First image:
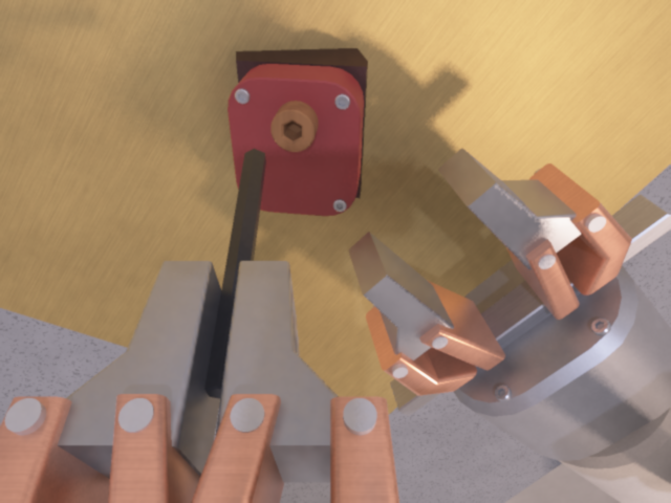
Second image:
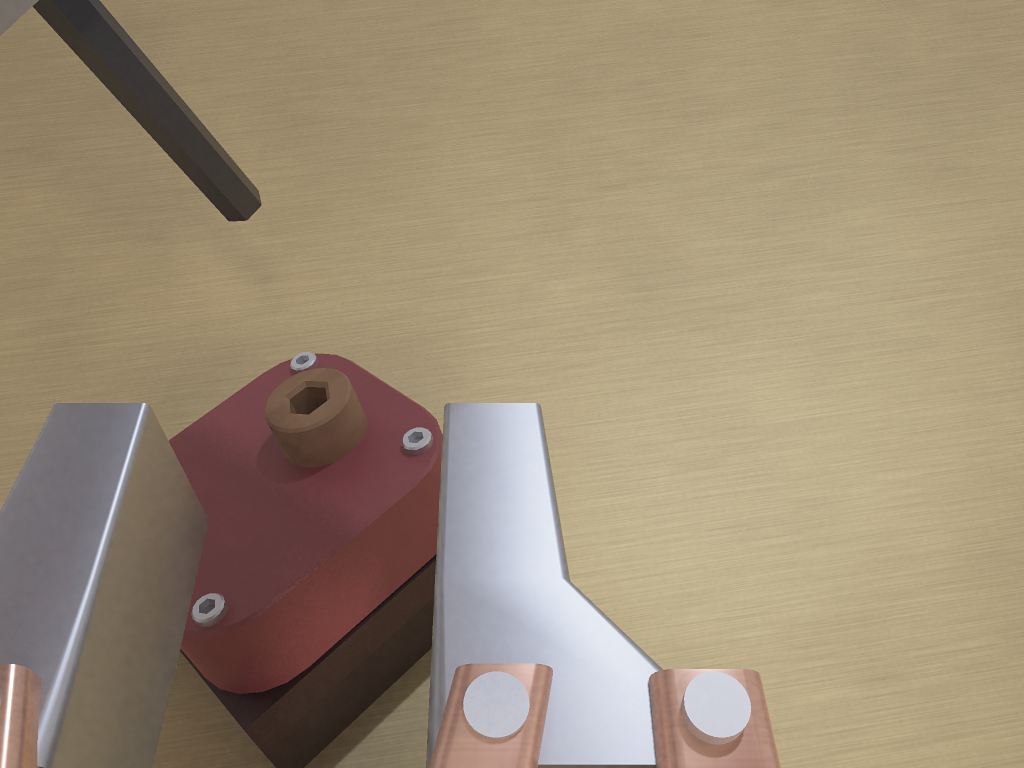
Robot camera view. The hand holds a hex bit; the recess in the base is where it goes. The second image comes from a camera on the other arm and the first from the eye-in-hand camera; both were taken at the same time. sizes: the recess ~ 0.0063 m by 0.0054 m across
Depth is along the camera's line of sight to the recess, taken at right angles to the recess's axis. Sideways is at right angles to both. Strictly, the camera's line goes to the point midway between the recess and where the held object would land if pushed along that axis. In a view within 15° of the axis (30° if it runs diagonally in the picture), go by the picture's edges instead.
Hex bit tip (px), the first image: (255, 156)
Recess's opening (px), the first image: (292, 131)
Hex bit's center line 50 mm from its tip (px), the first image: (227, 346)
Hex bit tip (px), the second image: (245, 207)
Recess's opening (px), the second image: (306, 397)
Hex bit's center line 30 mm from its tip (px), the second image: (82, 21)
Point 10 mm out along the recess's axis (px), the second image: (280, 345)
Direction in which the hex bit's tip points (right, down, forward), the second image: [0.32, 0.48, 0.82]
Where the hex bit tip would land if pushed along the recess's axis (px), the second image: (321, 367)
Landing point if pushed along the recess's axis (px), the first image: (279, 114)
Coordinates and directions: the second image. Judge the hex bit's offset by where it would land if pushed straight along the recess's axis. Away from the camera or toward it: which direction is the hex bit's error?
Away from the camera.
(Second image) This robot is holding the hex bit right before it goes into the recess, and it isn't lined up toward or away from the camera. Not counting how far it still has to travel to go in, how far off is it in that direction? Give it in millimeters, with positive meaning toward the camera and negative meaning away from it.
-4.9 mm
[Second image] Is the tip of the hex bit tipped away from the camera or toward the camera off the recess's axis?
Away
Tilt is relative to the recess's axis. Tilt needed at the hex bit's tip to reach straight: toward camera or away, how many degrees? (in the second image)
Toward, 12°
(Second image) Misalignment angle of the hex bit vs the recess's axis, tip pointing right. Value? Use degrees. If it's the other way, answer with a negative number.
+13
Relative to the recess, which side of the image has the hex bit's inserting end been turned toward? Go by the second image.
Right
